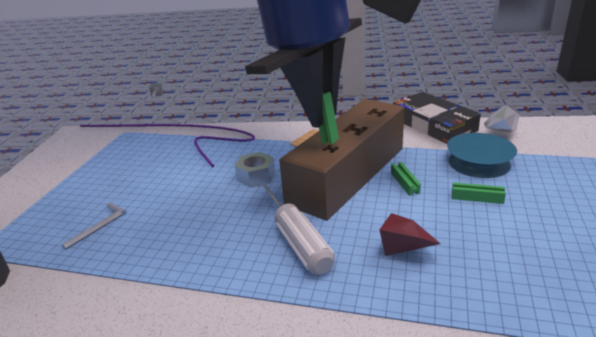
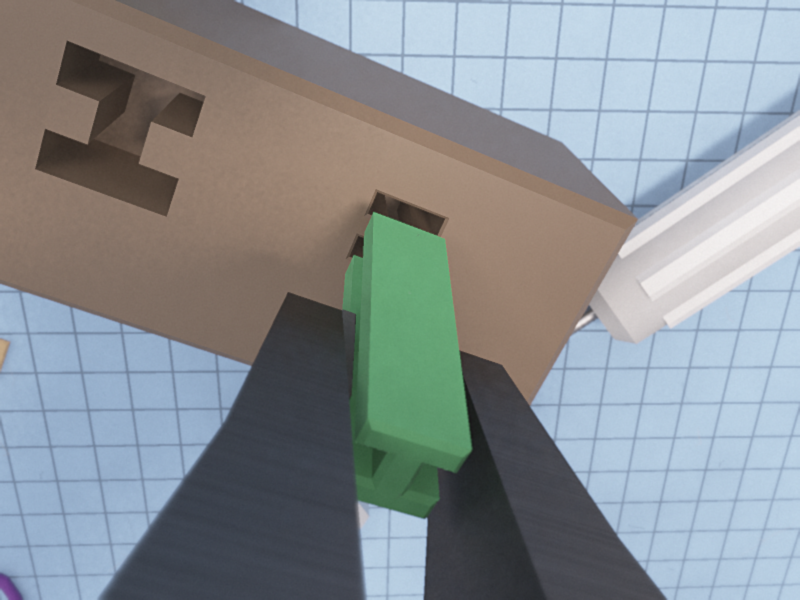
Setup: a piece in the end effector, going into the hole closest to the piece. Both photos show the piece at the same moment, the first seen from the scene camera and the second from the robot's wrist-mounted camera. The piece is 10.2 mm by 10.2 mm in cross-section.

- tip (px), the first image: (330, 141)
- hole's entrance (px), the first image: (330, 148)
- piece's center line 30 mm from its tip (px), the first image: (323, 106)
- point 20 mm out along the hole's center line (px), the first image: (329, 126)
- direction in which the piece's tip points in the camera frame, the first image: [0.20, 0.88, 0.43]
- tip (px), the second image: (394, 254)
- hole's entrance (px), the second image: (397, 238)
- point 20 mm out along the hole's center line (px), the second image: (407, 299)
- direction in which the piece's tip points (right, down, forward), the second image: [-0.01, -0.56, 0.83]
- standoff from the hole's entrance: 6.0 mm
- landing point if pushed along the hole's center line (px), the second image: (392, 238)
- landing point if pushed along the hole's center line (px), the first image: (330, 148)

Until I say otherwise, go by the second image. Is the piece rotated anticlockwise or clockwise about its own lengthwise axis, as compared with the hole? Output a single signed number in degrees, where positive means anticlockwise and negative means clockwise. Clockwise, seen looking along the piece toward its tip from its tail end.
+0.3

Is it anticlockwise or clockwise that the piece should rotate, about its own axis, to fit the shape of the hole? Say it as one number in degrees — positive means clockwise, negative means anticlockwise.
+0.3

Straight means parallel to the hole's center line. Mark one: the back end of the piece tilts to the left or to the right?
left

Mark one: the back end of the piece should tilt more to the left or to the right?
right

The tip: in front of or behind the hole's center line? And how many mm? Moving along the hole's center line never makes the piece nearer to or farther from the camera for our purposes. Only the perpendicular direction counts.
in front, 0.2 mm

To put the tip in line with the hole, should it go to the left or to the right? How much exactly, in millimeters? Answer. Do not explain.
right, 0.7 mm

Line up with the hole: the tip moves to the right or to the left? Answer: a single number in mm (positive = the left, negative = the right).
-0.7

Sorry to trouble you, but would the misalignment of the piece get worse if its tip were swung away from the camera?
No
